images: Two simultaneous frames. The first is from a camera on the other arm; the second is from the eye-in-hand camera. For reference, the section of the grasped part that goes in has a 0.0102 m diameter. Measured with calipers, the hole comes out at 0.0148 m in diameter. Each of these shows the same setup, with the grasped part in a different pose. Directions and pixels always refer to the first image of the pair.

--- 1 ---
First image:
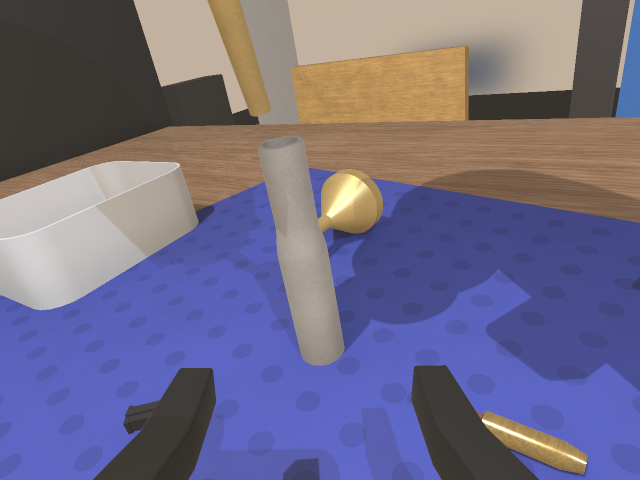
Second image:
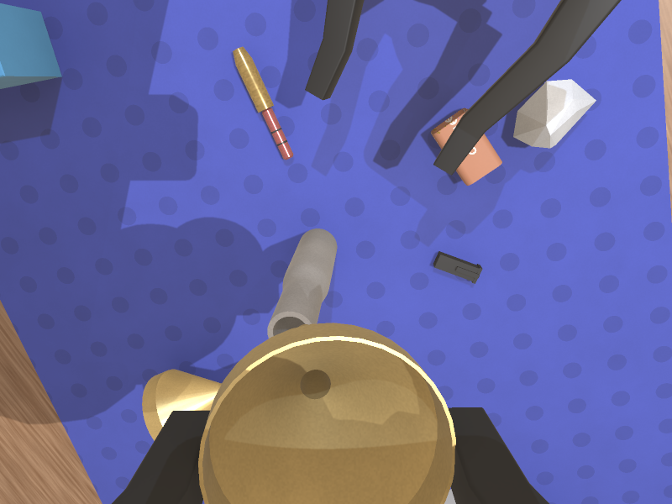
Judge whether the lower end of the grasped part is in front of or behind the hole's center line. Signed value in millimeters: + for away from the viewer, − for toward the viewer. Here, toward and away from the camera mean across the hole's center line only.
-9.8
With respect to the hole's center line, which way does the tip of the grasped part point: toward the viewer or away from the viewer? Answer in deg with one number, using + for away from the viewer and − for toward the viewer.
15
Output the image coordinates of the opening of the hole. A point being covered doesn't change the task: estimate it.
x=280, y=142
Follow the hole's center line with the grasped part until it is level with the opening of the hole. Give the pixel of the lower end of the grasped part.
x=269, y=150

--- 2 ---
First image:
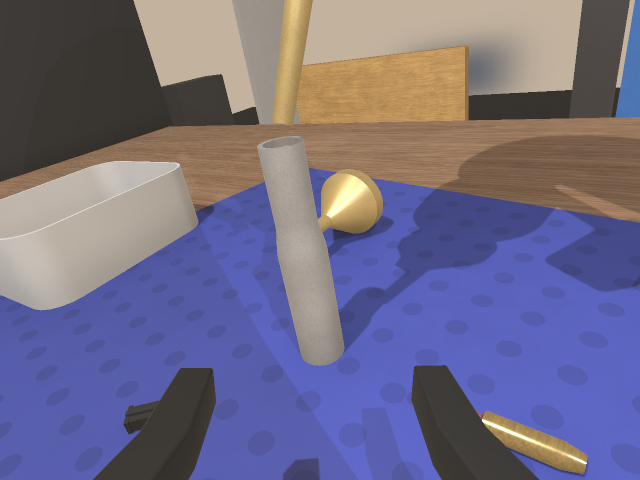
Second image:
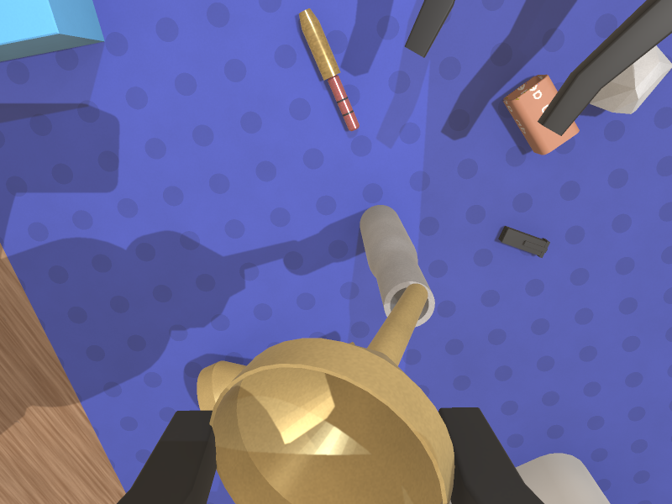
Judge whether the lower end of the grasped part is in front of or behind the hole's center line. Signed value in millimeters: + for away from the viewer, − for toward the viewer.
-8.1
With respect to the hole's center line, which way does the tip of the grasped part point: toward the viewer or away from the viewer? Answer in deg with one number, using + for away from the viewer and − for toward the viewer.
-11
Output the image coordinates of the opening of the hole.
x=280, y=142
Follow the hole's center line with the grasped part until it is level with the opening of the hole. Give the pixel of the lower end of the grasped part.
x=286, y=146

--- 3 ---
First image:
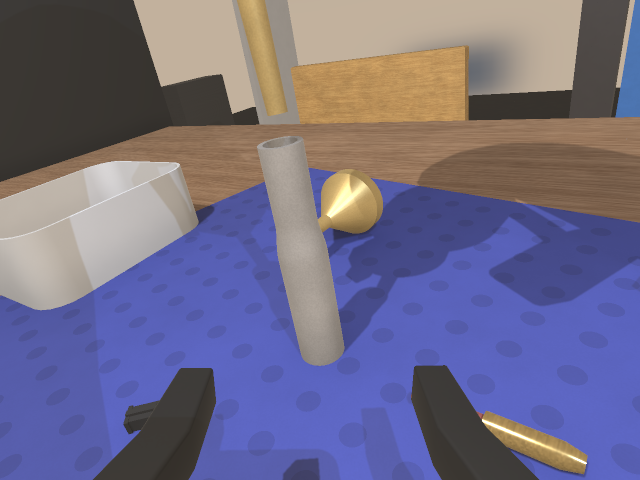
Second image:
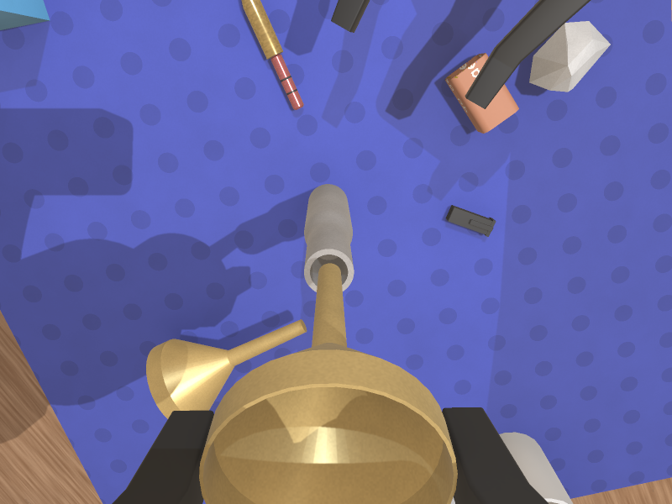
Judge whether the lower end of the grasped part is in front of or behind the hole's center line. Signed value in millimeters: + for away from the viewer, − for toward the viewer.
-4.2
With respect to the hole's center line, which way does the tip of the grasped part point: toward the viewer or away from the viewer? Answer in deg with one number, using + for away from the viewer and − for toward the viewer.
-6
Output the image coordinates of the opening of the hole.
x=280, y=142
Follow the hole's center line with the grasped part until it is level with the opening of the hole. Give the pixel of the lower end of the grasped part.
x=283, y=144

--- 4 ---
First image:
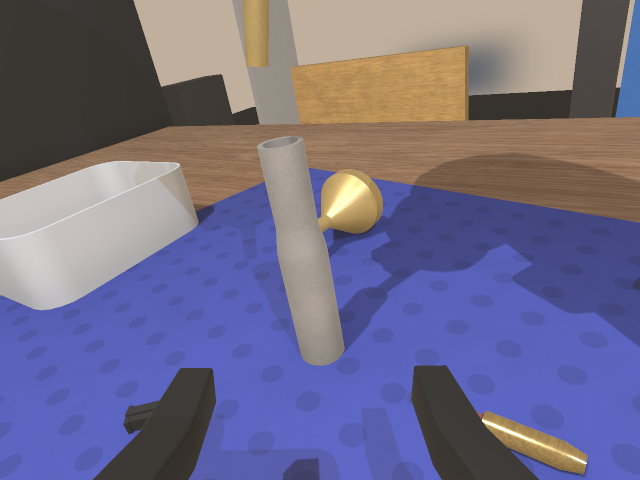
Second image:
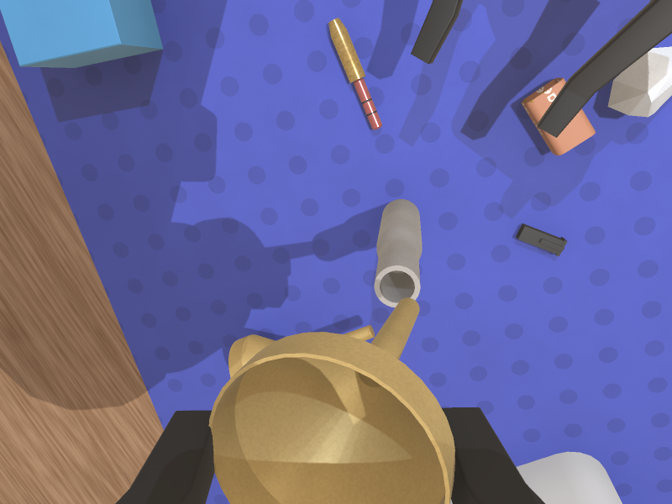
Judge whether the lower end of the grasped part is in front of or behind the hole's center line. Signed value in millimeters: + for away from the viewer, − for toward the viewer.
-5.8
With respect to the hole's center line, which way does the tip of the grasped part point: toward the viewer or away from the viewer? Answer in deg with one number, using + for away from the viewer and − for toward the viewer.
-2
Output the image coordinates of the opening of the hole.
x=280, y=142
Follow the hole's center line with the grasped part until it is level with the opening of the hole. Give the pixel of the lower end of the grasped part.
x=274, y=147

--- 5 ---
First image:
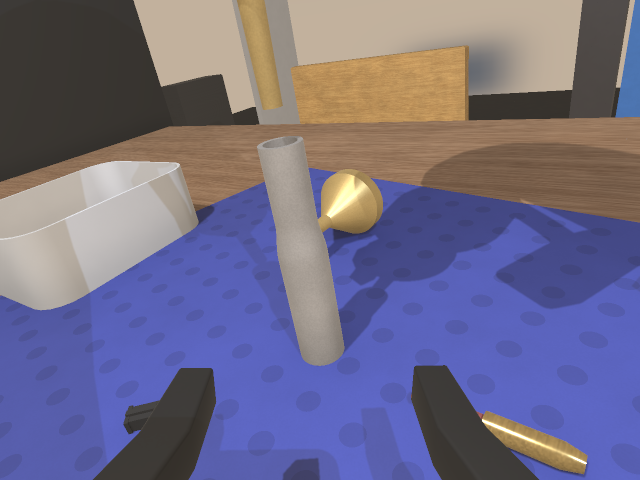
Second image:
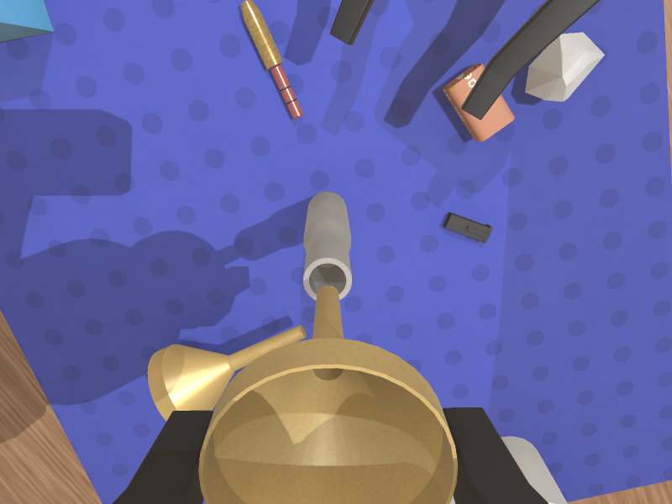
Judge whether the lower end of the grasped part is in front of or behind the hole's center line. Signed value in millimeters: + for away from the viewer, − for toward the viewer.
0.0
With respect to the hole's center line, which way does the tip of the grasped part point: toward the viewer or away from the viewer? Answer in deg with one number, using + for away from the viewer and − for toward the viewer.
0
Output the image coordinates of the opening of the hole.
x=280, y=142
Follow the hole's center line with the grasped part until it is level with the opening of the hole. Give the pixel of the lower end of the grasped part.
x=280, y=142
